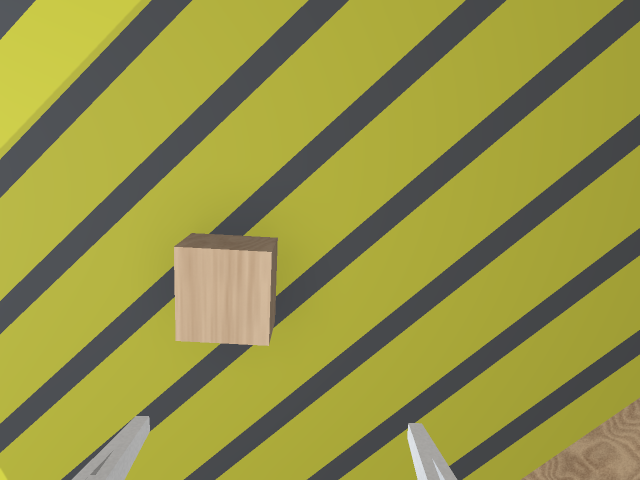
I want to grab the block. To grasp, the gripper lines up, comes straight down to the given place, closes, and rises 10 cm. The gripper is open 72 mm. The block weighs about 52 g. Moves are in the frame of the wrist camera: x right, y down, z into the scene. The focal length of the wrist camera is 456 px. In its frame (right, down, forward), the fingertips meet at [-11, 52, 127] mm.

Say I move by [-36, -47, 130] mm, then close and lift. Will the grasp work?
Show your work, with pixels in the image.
Open fingertips: [172, 246] and [299, 250]
Their height above the table: 11 mm
Way in: clear.
The fingers overlap it by 22 mm from their tips.
Width at the pads: 50 mm
Once gripped, the pads press on it head-on.
Weight: about 52 g
Center of mass: [228, 287], 21 mm horizontally from the middle of where it's gripped
The pads can hold that.
Answer: Yes.

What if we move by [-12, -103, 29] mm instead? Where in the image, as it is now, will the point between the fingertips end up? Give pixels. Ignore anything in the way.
[251, 90]

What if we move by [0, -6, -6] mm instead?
[276, 412]
